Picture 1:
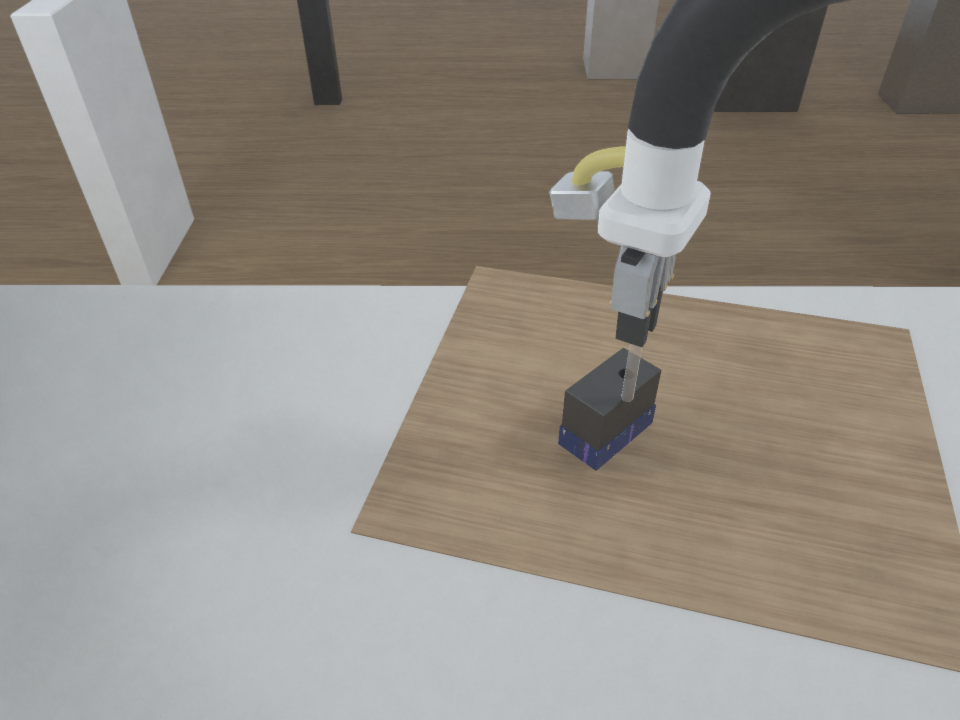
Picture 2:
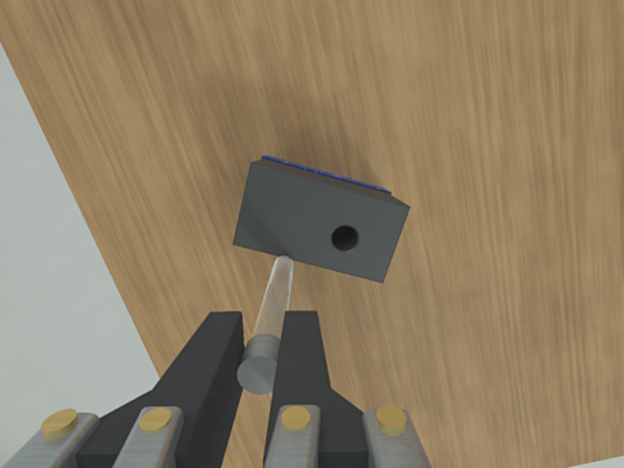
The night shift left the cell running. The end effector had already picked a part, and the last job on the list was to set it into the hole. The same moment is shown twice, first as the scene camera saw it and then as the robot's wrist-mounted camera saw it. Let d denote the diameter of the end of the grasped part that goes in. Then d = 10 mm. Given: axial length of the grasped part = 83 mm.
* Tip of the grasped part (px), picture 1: (627, 398)
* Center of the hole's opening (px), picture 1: (626, 373)
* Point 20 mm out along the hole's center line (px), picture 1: (629, 356)
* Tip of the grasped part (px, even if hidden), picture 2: (284, 264)
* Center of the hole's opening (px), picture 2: (345, 238)
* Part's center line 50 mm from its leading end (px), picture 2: (273, 313)
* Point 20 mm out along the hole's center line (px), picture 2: (349, 251)
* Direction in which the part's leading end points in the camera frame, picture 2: [-0.01, -0.26, 0.97]
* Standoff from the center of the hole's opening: 2 mm
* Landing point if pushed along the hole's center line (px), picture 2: (284, 263)
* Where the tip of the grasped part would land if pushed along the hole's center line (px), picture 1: (626, 400)
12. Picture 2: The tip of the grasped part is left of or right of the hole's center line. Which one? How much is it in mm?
Left, 32 mm
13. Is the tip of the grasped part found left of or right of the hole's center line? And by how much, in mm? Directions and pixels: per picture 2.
Left, 32 mm
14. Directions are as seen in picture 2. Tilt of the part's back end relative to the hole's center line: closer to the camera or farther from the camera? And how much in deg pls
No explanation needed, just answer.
0 degrees
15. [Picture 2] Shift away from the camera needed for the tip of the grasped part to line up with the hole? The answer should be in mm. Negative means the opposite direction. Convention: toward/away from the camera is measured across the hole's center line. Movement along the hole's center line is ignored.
-11
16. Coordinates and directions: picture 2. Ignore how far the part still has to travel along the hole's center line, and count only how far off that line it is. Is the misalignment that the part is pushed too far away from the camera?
Yes
